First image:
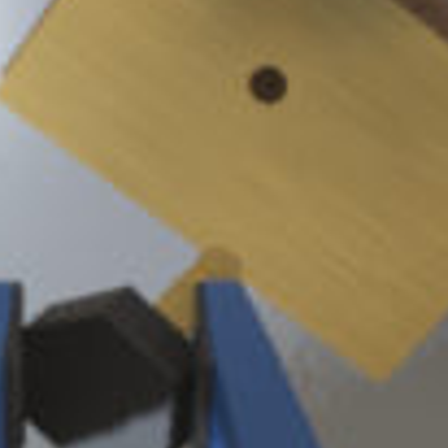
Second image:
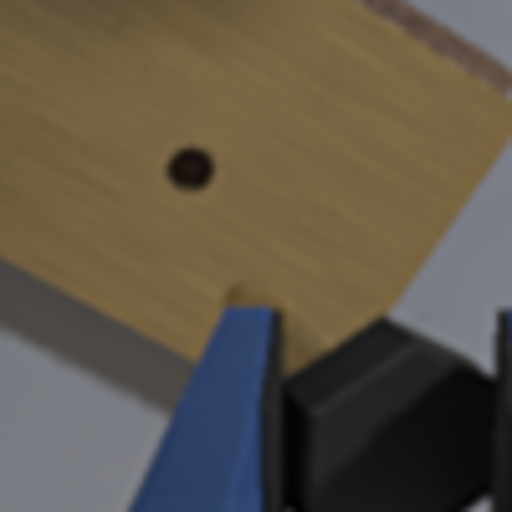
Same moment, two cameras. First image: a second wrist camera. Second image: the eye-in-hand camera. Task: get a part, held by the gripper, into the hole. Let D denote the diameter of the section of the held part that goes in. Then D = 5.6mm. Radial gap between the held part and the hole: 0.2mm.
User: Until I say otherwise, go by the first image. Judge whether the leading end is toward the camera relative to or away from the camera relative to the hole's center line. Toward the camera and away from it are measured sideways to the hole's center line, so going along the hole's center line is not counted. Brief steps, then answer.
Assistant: The first image: leading end at [220, 269], hole at [268, 85]
The second image: leading end at [249, 303], hole at [190, 170]
Let g be the gap along the axis, d the offset away from the first image's camera, and s the offset to the right in the first image
s ≈ 1.9 mm
In the first image it looks 22.4 mm out along the axis: 0.31 g + 0.95 d - 0.01 s = 22.4
In the second image it looks 14.0 mm out along the axis: 0.35 g - 0.8 d - 0.48 s = 14.0
Solving: g = 55.3 mm, d = 5.6 mm
Answer: away
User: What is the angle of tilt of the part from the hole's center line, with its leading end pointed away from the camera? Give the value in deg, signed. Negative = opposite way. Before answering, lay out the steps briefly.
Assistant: Leading end at [220, 269]
30 mm back along its center line: [111, 380]
If it were straight, that would be at [178, 389]
The difference has a component of 17.6 px away from the camera
At about 8.48 px/mm, that's 17.6 / 8.48 = 2.1 mm
Its tail end leans asin(2.1 / 30) = 4° that way, so its leading end points toward the camera
Answer: -4
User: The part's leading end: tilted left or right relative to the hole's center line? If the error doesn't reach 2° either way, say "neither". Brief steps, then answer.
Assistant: Leading end at [220, 269]
30 mm back along its center line: [111, 380]
If it were straight, that would be at [178, 389]
The difference has a component of 66.9 px left
At about 9.83 px/mm, that's 66.9 / 9.83 = 6.8 mm
Its tail end leans asin(6.8 / 30) = 13° that way, so its leading end points right
Answer: right
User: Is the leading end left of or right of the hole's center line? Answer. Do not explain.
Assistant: right
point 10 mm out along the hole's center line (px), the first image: [261, 105]
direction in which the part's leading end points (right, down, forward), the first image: [0.49, -0.31, 0.82]
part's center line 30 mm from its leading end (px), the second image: [384, 436]
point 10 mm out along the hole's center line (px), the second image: [199, 198]
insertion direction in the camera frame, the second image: [-0.15, -0.32, 0.93]
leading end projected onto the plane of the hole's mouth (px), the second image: [186, 124]
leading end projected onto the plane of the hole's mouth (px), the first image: [268, 122]
